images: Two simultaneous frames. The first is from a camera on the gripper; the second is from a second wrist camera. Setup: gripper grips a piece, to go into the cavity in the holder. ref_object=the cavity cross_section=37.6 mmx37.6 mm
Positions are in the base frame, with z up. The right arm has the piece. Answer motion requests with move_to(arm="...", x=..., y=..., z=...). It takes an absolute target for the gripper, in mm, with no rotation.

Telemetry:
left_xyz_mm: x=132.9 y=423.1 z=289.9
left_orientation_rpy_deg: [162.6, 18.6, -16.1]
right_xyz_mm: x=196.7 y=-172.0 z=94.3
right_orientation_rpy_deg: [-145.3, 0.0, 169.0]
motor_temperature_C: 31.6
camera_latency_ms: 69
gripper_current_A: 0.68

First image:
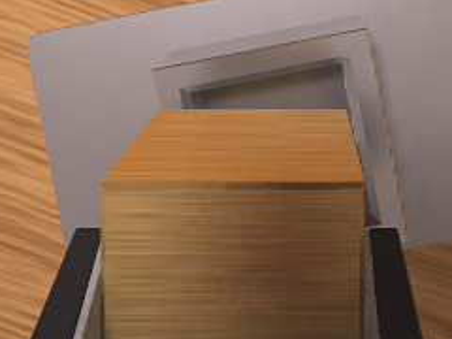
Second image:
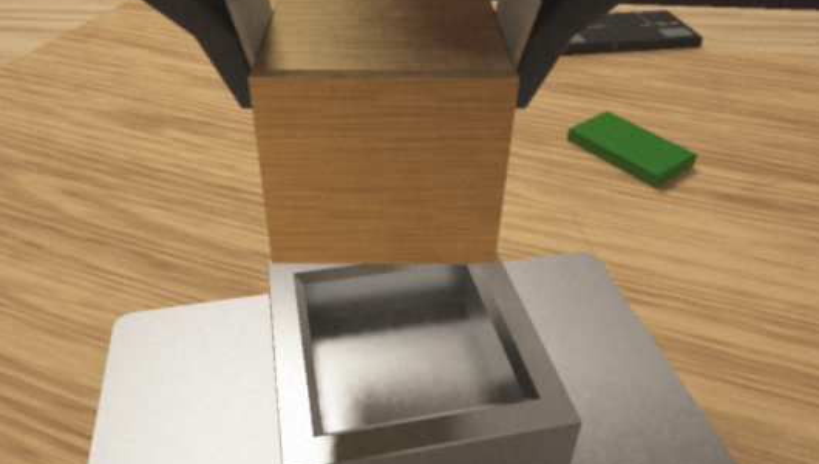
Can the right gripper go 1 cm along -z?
move_to(arm="right", x=196.7, y=-172.0, z=84.3)
